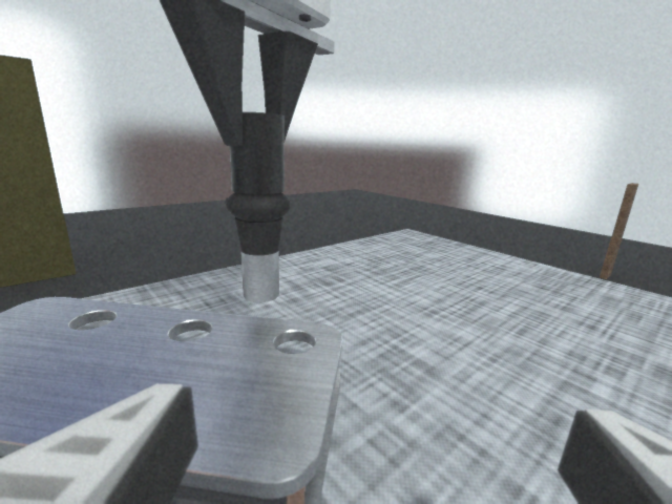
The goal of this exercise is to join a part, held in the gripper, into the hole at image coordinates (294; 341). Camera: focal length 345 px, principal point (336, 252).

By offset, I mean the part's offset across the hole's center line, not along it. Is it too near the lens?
No
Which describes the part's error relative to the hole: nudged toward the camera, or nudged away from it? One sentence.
It's nudged away from the camera.
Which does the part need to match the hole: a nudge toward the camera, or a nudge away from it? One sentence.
It needs a nudge toward the camera.
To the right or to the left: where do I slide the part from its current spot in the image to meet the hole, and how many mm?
To the right, 14.9 mm
